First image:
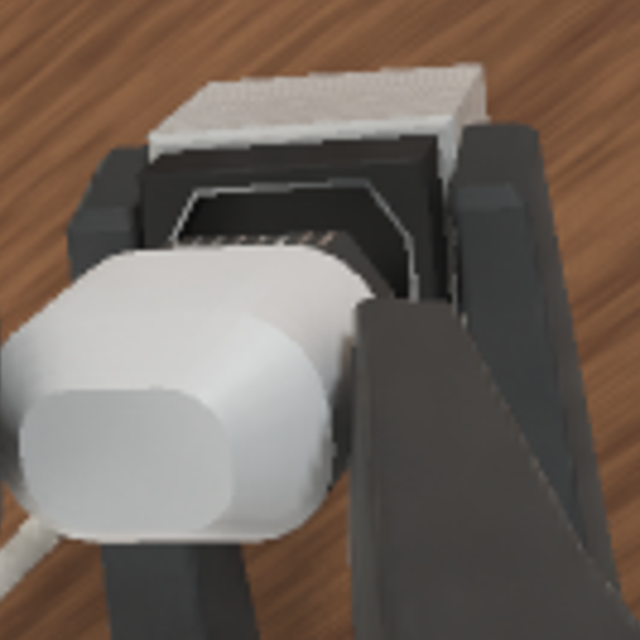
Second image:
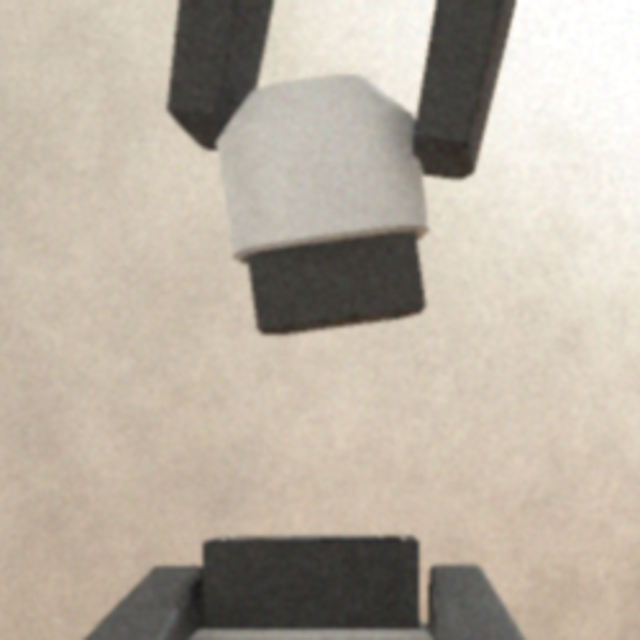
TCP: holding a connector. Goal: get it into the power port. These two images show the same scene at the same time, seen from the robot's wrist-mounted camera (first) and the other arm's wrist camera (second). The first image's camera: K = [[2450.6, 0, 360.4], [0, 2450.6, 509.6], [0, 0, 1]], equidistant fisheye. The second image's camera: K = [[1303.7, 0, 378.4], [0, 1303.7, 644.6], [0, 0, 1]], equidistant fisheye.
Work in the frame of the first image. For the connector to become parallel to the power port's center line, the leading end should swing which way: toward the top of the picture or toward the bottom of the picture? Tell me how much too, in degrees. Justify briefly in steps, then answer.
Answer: Leading end at [267, 312]
30 mm back along its center line: [134, 451]
If it were straight, that would be at [188, 428]
The difference has a component of 27.6 px toward the bottom of the picture
At about 14.03 px/mm, that's 27.6 / 14.03 = 2.0 mm
Its tail end leans asin(2.0 / 30) = 4° that way, so its leading end points toward the top of the picture
Final answer: 4° down
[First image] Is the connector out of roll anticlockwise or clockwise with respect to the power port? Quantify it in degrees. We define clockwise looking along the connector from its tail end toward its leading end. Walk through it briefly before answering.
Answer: Across its leading end, its midline runs from [256, 235] to [278, 387]
Matched to the power port, that would run from [258, 234] to [276, 387]
So it's rolled about 1° anticlockwise
Final answer: 1° anticlockwise
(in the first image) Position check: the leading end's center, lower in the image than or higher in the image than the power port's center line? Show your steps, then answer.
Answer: Leading end at [267, 312], power port at [287, 261]
Gap along the axis ≈ 27.6 mm
Pushed straight in, it lands at [322, 232]
Its miss has a component of 31.0 px toward the top of the picture
Scale that way ≈ 10.8 px/mm
Offset = 31.0 / 10.8 = 2.9 mm
Final answer: Higher
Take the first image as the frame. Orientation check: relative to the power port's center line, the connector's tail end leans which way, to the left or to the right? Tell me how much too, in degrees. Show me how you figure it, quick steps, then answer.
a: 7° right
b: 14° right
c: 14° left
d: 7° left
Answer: Leading end at [267, 312]
30 mm back along its center line: [134, 451]
If it were straight, that would be at [188, 428]
The difference has a component of 56.2 px to the left
At about 14.41 px/mm, that's 56.2 / 14.41 = 3.9 mm
Its tail end leans asin(3.9 / 30) = 7° that way, so its leading end points to the right
Final answer: d
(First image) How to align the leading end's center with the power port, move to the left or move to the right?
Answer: Left
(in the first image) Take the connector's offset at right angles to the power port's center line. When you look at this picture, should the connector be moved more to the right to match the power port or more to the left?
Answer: left
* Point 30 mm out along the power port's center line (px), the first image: [222, 353]
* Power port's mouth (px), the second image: [314, 537]
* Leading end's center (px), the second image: [342, 323]
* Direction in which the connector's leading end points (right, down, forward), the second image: [0.14, 0.98, 0.16]
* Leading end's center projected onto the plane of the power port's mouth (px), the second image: [342, 536]
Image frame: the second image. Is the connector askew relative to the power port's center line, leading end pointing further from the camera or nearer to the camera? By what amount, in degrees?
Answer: 3° further
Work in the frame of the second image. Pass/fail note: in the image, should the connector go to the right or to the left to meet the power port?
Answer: To the left
